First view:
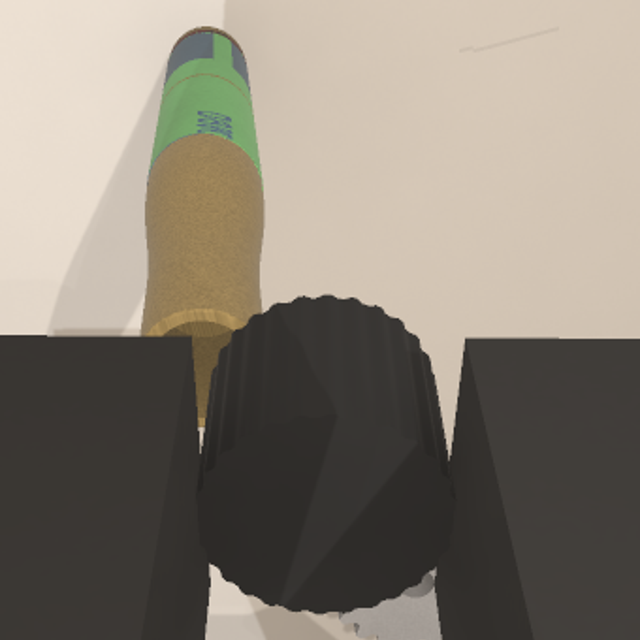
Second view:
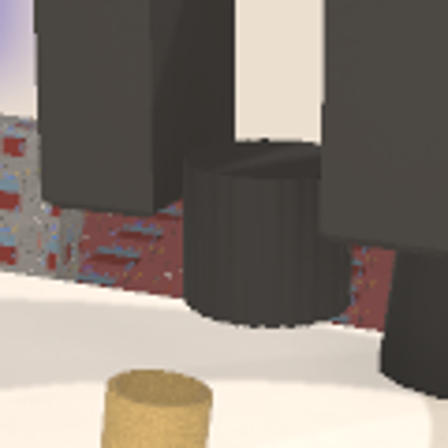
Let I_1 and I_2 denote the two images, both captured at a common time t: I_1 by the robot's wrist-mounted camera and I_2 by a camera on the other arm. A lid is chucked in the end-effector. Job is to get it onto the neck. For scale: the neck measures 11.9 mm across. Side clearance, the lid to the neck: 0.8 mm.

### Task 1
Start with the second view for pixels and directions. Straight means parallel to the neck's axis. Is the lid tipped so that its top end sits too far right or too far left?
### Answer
left
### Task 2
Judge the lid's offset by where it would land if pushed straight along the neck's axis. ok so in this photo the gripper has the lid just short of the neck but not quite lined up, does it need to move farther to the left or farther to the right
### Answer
farther to the left
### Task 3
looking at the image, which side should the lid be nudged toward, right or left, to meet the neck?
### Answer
left
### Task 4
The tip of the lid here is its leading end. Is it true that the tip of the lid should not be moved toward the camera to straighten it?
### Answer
No
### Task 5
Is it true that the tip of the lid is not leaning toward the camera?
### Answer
Yes
